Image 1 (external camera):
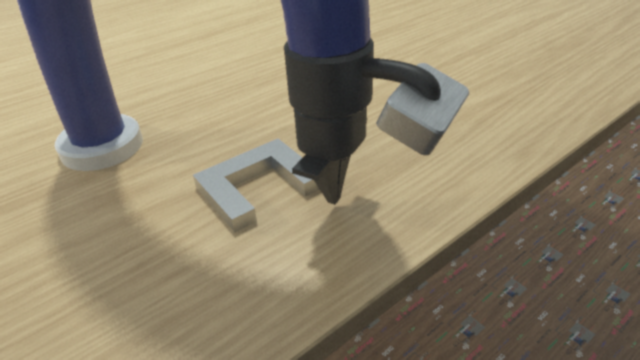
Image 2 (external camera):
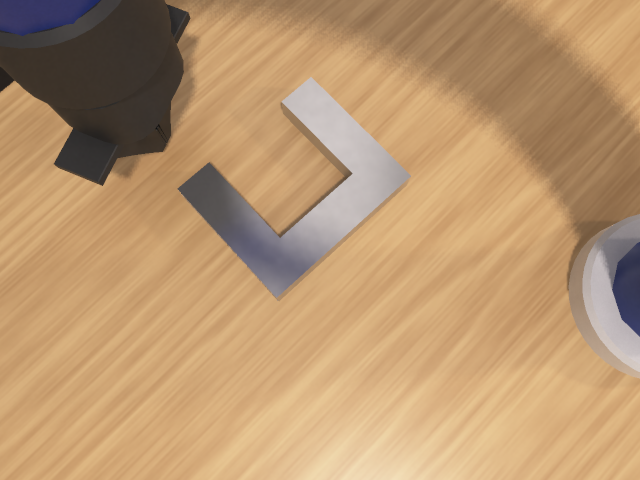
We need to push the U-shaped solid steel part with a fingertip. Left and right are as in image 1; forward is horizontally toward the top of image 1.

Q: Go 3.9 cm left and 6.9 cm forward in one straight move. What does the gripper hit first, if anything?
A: The U-shaped solid steel part
